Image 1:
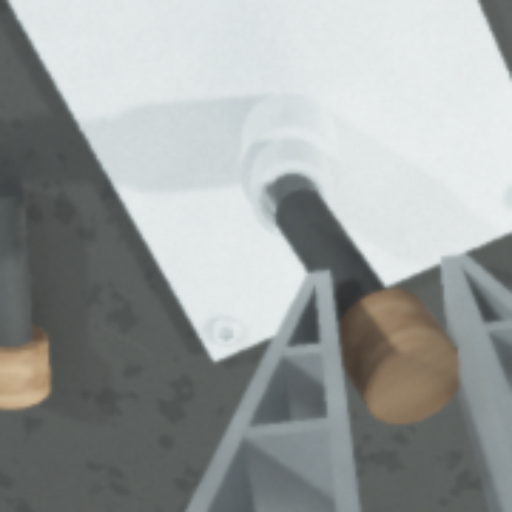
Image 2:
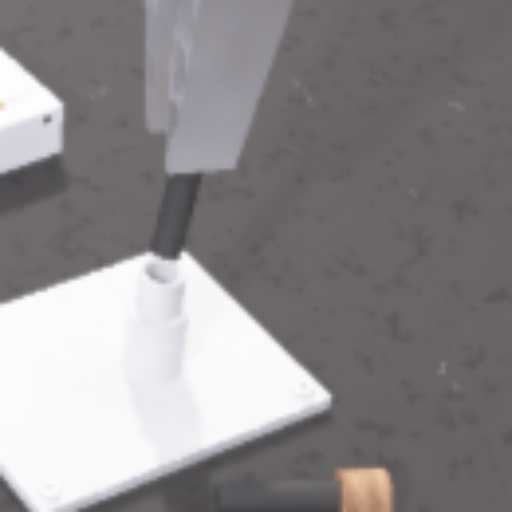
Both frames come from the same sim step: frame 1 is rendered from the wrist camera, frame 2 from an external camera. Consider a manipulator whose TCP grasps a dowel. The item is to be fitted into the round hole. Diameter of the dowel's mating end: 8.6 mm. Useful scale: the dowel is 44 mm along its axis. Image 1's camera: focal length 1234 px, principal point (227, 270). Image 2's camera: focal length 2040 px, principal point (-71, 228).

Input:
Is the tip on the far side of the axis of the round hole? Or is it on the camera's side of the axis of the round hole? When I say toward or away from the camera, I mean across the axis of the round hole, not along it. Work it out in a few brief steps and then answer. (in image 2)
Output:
Image 2: tip at (164, 254), round hole at (162, 270)
Image 1: tip at (299, 212), round hole at (292, 200)
Let g be the gap along the axis, d the offset away from image 2's camera, and s the offset to the right in image 2
s ≈ 0.1 mm
In image 2 it looks 4.2 mm out along the axis: 0.77 g + 0.63 d = 4.2
In image 1 it looks 1.1 mm across the axis (right is positive): 0.96 d - 0.27 s = 1.1
Solving: g = 4.5 mm, d = 1.2 mm
Answer: far side
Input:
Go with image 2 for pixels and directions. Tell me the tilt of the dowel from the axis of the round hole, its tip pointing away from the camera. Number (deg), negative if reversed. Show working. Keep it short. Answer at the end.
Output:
If it were straight, the dowel would be seen about 51° from end-on
It's seen about 73° from end-on
Its back end leans 73 - 51 = 22° away from the camera, so its tip points towards the camera
Answer: -22
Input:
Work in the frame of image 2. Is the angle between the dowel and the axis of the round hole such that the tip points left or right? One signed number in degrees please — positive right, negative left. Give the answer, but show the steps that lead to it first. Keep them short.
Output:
Tip at (164, 254)
20 mm back along its center line: (182, 184)
If it were straight, that would be at (171, 195)
The difference has a component of 10.5 px right
At about 3.84 px/mm, that's 10.5 / 3.84 = 2.7 mm
Its back end leans asin(2.7 / 20) = 8° that way, so its tip points left
Answer: -8
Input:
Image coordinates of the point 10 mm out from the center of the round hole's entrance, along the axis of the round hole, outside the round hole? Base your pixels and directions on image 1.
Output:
(293, 223)
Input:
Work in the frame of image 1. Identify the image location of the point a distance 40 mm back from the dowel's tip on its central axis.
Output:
(406, 368)
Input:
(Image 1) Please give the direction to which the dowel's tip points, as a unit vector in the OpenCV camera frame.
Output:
[-0.31, -0.56, 0.77]
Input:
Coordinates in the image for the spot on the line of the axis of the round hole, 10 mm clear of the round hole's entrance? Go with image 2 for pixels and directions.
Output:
(165, 241)
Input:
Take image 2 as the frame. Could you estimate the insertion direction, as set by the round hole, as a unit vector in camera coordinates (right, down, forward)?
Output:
[-0.01, 0.78, 0.62]
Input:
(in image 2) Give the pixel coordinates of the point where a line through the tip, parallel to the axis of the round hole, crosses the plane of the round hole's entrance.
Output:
(163, 267)
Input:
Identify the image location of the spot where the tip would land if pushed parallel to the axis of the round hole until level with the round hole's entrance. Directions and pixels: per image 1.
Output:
(299, 202)
